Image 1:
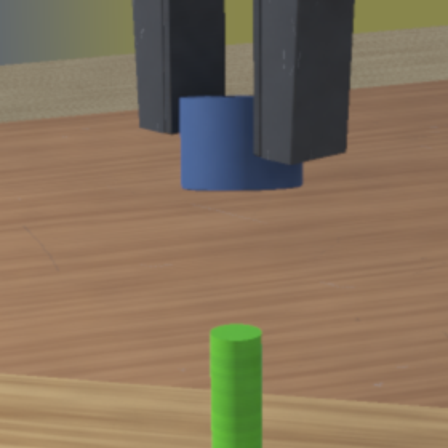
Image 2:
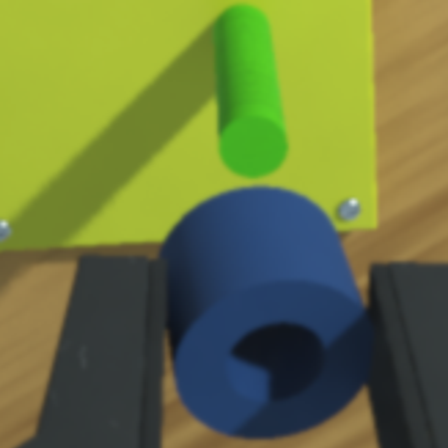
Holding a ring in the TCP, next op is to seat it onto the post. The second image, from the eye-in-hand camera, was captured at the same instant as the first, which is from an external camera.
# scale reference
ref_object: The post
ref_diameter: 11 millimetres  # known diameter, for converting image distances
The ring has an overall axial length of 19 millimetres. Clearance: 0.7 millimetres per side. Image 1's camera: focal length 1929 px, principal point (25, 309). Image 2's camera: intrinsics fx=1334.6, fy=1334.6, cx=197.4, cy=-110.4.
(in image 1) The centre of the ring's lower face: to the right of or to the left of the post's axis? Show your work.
Leading end at (241, 187), post at (235, 332)
Gap along the axis ≈ 32.2 mm
Pushed straight on, it lands at (243, 334)
Its miss has a component of 7.2 px right
Scale that way ≈ 4.74 px/mm
Offset = 7.2 / 4.74 = 1.5 mm
Answer: right
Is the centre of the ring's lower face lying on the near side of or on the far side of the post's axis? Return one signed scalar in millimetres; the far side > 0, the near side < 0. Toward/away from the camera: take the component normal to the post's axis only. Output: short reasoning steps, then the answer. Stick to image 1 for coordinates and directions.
Image 1: leading end at (241, 187), post at (235, 332)
Image 2: leading end at (248, 261), post at (253, 147)
Let g be the gap along the axis, d the offset away from image 1's camera, and s the offset to the right in image 1
s ≈ 1.5 mm
In image 1 it looks 30.0 mm out along the axis: 0.95 g + 0.32 d = 30.0
In image 2 it looks -2.1 mm across the axis (right is positive): 0.66 d - 0.75 s = -2.1
Solving: g = 32.1 mm, d = -1.5 mm
Answer: -1.5
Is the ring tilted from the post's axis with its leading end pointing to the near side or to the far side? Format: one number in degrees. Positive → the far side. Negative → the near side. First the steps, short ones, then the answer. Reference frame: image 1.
Leading end at (241, 187)
10 mm back along its center line: (241, 138)
If it were straight, that would be at (241, 140)
The difference has a component of 2.1 px to the far side
At about 1.11 px/mm, that's 2.1 / 1.11 = 1.9 mm
Its rear end leans asin(1.9 / 10) = 11° that way, so its leading end points to the near side
Answer: -11
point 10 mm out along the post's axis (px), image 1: (235, 287)
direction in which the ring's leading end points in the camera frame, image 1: [0.03, 0.99, 0.13]
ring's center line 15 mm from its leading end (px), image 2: (270, 340)
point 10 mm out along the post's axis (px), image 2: (256, 178)
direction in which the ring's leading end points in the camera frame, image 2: [-0.14, -0.40, 0.90]
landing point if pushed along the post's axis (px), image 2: (239, 147)
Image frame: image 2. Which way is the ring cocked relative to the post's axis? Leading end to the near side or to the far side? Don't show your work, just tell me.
near side
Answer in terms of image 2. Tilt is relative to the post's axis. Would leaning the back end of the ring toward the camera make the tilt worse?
No
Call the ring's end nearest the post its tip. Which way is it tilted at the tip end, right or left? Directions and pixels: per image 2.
left
